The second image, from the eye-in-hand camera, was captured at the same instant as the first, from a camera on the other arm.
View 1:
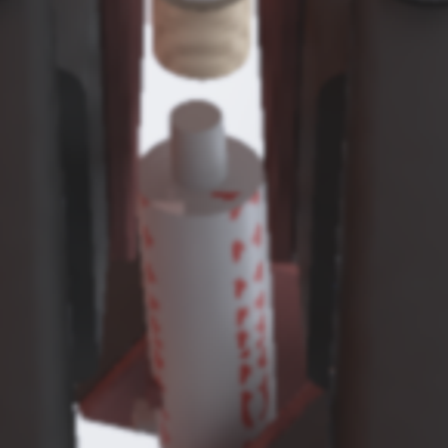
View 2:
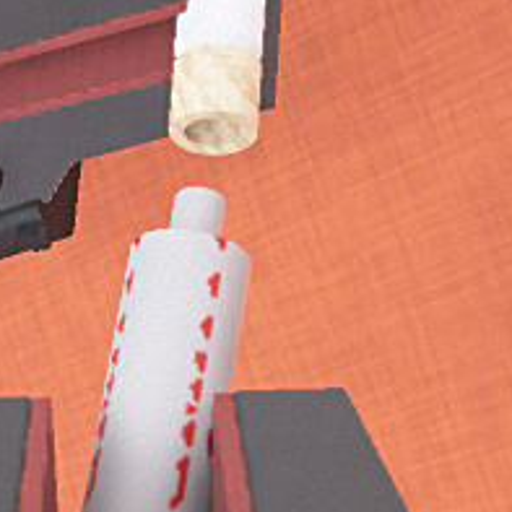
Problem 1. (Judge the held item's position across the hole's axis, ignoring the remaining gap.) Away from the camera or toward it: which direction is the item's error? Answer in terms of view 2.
Away from the camera.
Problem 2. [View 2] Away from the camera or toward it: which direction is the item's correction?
Toward the camera.
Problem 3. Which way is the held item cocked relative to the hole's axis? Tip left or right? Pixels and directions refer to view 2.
right
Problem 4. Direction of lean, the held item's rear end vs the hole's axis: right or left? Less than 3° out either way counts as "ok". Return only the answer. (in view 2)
left
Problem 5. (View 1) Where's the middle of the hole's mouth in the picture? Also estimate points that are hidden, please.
[200, 47]
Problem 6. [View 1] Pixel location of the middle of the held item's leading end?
[195, 115]
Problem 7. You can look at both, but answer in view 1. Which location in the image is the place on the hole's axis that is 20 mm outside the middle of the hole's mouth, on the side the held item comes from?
[201, 235]
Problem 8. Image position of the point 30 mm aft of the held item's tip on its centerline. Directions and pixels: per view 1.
[214, 398]
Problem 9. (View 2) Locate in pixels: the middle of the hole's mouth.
[213, 133]
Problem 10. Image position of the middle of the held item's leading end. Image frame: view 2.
[200, 198]
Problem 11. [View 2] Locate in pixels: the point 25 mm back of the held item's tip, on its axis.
[152, 473]
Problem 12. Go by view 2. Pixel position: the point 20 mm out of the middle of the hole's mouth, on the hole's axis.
[199, 348]
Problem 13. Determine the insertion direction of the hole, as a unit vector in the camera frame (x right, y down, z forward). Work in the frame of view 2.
[0.10, -0.96, 0.28]
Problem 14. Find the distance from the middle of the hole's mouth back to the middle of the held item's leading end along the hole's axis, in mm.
5.9 mm
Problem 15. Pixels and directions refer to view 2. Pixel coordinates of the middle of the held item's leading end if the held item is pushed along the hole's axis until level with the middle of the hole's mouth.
[204, 137]
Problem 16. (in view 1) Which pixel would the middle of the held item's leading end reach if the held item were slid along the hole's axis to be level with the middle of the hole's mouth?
[195, 56]
